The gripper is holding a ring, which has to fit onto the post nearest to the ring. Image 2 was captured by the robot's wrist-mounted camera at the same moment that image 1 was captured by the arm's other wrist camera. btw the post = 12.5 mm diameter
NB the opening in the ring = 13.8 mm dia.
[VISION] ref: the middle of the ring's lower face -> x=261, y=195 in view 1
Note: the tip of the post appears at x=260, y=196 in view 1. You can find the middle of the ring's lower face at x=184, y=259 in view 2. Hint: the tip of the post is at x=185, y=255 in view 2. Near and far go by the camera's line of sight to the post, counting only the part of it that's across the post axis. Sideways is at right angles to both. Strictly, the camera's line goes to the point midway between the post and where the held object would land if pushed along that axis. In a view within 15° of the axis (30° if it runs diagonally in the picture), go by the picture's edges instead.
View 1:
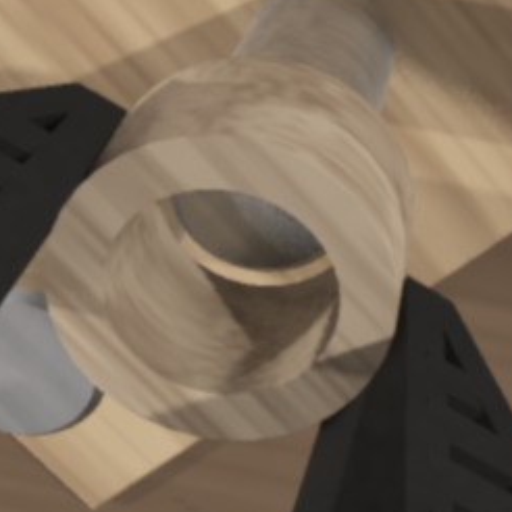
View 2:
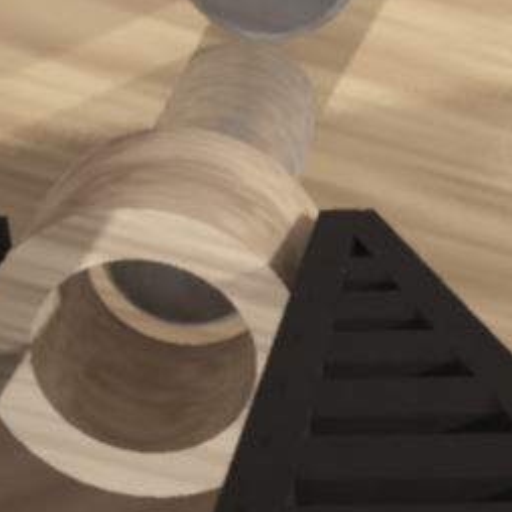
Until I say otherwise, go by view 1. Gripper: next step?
It's lined up and straight, so slide it straight on.
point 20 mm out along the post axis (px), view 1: x=181, y=385
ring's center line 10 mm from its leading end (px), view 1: x=227, y=279
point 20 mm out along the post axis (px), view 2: x=108, y=445
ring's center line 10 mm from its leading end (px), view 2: x=150, y=343
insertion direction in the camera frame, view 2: [0.02, -0.34, 0.94]
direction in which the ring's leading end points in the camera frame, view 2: [0.02, -0.34, 0.94]
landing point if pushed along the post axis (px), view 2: x=185, y=257
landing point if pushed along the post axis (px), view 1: x=262, y=194
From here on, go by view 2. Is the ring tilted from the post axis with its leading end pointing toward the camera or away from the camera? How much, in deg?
0.1° toward
